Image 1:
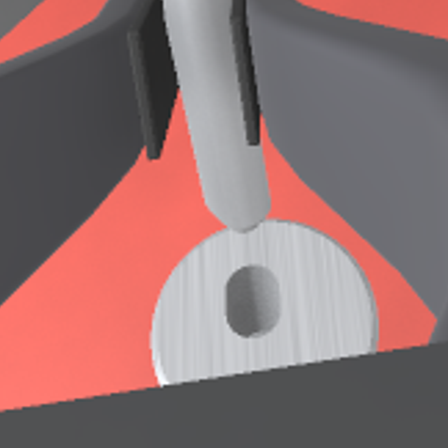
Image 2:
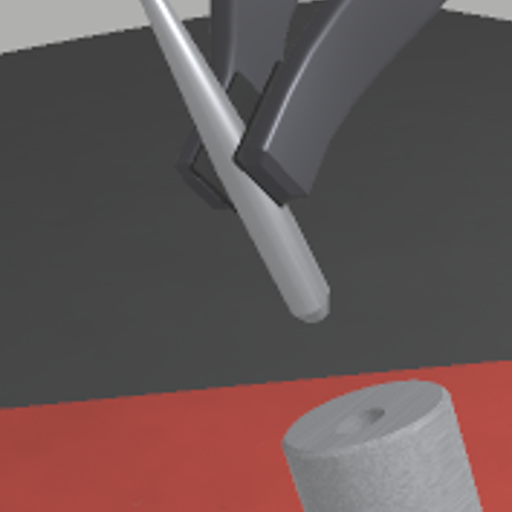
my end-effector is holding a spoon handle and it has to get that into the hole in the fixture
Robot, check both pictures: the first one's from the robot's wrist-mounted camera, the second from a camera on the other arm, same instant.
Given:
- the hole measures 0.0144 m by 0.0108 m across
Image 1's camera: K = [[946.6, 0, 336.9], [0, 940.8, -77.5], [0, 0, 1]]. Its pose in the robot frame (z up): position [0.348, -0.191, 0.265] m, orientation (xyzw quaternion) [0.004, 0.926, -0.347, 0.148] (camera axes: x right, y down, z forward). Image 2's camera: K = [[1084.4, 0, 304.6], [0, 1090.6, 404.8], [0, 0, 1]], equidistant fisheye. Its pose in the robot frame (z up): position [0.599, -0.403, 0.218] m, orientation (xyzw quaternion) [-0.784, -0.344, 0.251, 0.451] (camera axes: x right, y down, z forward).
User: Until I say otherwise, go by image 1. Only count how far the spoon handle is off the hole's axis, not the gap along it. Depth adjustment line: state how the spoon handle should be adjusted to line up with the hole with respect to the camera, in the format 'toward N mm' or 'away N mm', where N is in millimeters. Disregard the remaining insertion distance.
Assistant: toward 3 mm
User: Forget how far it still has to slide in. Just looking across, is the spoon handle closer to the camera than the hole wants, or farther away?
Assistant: farther away
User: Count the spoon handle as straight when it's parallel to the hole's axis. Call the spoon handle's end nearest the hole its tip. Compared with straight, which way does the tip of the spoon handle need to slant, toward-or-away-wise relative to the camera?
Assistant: Away from the camera
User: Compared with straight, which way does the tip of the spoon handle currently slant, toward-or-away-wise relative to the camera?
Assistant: Toward the camera
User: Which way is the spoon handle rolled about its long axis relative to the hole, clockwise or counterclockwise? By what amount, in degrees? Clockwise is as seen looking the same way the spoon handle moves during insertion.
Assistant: 31° counterclockwise
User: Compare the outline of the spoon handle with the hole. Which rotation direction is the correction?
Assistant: Clockwise
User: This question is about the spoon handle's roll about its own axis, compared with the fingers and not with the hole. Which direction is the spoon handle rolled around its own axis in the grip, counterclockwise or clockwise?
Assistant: Counterclockwise
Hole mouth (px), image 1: (252, 300)
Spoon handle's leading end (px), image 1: (241, 216)
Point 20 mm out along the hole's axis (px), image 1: (245, 255)
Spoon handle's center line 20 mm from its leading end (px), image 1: (224, 131)
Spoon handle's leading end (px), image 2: (317, 313)
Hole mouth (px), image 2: (360, 421)
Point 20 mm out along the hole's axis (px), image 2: (336, 345)
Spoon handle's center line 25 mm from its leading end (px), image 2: (271, 224)
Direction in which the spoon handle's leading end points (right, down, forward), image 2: [0.42, 0.76, 0.50]
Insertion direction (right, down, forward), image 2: [0.30, 0.91, 0.29]
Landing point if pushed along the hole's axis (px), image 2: (353, 426)
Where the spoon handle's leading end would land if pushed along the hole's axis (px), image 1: (251, 285)
